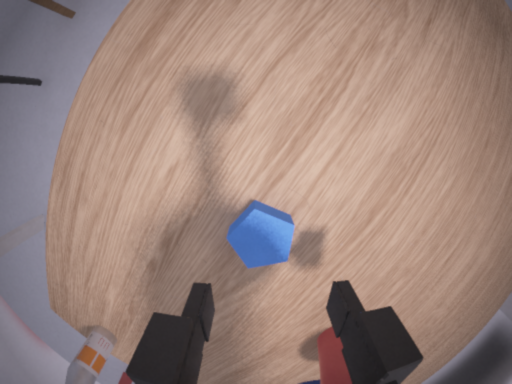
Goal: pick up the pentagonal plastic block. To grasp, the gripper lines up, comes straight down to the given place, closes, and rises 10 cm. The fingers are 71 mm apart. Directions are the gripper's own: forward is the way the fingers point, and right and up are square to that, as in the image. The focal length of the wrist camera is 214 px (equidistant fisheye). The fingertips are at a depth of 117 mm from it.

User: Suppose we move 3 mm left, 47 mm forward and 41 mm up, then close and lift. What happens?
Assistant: It's held firmly, and lifts cleanly.
